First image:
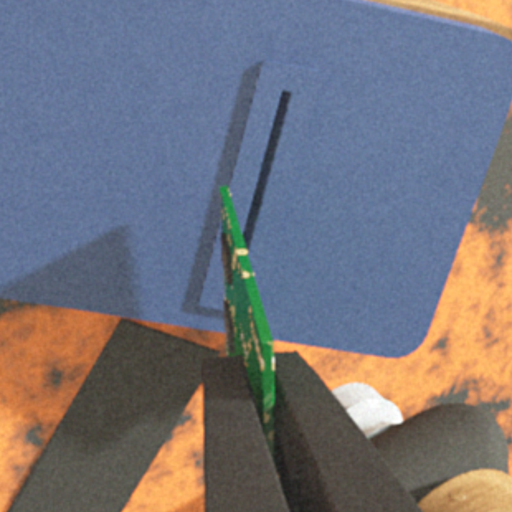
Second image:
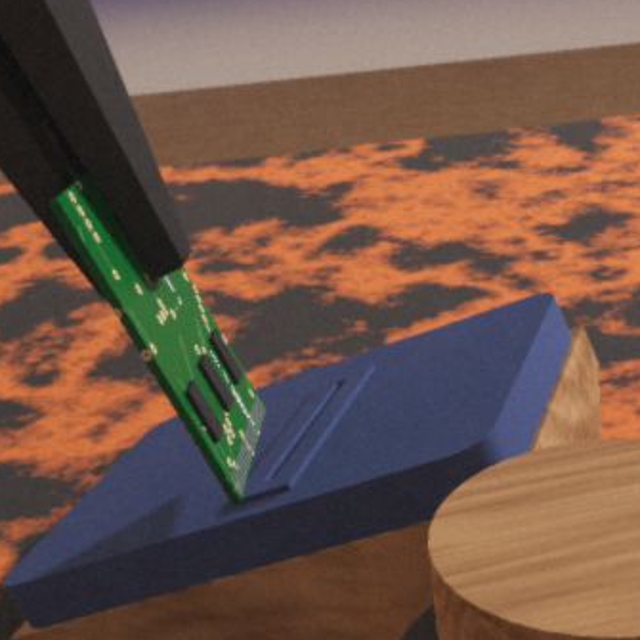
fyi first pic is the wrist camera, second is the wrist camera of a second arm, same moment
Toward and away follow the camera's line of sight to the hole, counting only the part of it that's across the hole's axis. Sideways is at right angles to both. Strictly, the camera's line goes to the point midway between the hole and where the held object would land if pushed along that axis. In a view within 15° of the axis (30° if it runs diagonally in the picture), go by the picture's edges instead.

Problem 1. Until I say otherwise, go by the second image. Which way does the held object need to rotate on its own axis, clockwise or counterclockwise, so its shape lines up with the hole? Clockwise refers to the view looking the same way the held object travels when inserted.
Clockwise

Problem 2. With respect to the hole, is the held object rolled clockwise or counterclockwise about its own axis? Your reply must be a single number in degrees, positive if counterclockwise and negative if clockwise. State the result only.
16

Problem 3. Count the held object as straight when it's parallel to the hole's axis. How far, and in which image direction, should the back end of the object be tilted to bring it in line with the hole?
3° to the right

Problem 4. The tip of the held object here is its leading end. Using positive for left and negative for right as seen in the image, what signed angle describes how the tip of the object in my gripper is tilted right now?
-3°

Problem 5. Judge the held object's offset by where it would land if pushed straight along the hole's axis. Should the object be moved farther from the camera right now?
Yes

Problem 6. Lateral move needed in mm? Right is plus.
11.6 mm

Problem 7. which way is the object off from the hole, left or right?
left
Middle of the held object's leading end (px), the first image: [227, 283]
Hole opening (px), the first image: [258, 194]
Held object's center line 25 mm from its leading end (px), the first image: [242, 350]
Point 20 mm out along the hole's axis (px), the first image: [278, 233]
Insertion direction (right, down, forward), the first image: [-0.11, -0.36, 0.93]
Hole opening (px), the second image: [307, 426]
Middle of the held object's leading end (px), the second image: [251, 453]
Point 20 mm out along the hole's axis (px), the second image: [261, 335]
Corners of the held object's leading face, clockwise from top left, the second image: [259, 413], [266, 410], [241, 500], [233, 504]
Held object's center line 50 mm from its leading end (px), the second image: [105, 208]
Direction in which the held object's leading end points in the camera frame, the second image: [0.43, 0.83, 0.34]
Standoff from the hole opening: 4.5 mm
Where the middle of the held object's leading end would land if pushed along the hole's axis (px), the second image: [262, 474]
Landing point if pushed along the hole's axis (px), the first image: [223, 273]
